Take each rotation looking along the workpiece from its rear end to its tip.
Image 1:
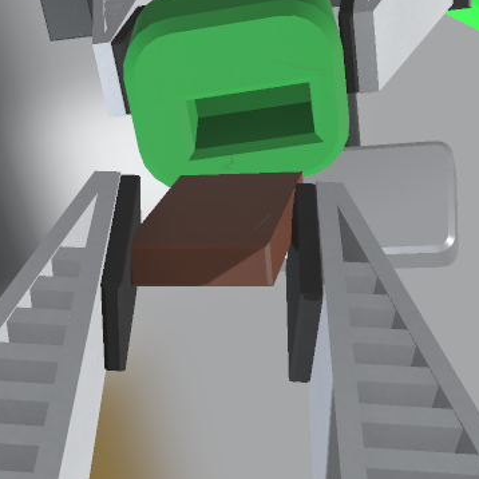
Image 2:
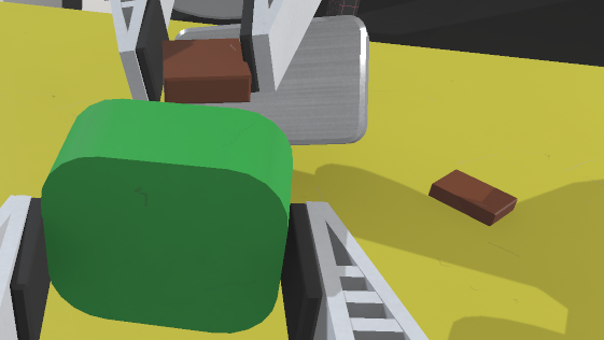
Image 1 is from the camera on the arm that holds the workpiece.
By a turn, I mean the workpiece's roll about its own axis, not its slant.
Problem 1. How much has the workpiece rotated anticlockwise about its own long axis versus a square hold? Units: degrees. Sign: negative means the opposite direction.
8.7
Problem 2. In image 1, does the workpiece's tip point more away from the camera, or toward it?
Away
